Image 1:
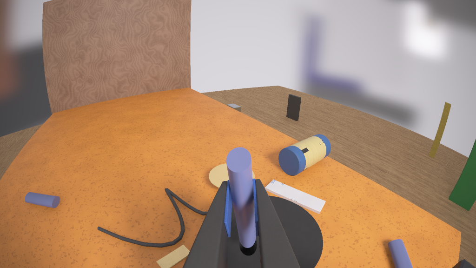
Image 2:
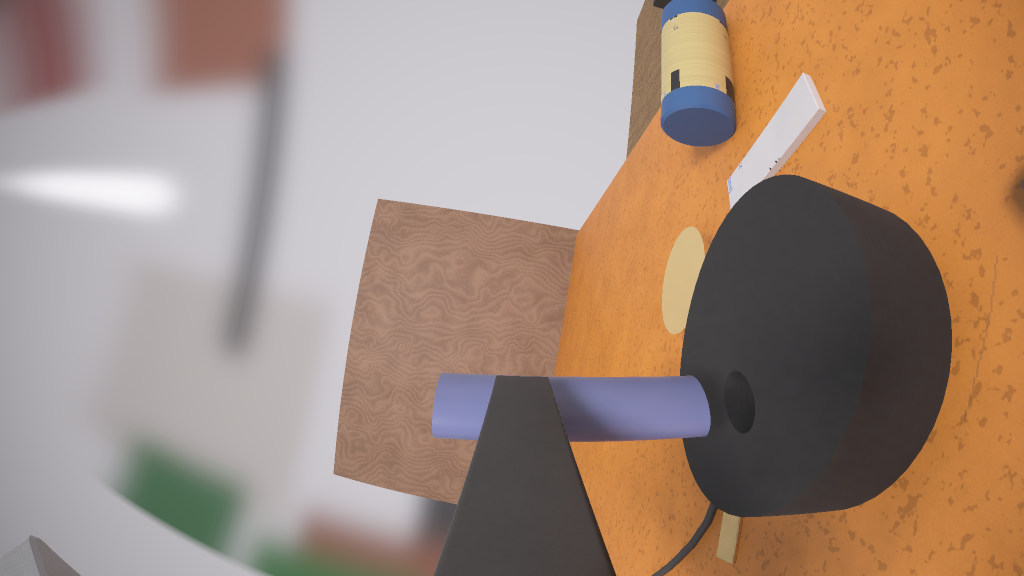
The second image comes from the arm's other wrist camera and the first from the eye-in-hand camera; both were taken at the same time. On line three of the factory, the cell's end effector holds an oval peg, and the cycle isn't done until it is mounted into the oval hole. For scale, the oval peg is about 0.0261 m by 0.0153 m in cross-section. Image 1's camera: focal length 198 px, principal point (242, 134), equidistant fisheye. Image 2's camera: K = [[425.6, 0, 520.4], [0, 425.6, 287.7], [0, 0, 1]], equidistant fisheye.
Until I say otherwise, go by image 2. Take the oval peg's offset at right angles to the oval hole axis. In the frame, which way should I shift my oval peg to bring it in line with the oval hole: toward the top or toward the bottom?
top
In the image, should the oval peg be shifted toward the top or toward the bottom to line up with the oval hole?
Toward the top
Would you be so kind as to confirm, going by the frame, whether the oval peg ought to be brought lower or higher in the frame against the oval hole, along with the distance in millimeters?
Higher, 2.9 mm
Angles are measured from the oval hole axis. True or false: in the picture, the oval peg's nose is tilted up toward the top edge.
True
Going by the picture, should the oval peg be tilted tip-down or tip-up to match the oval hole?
tip-down
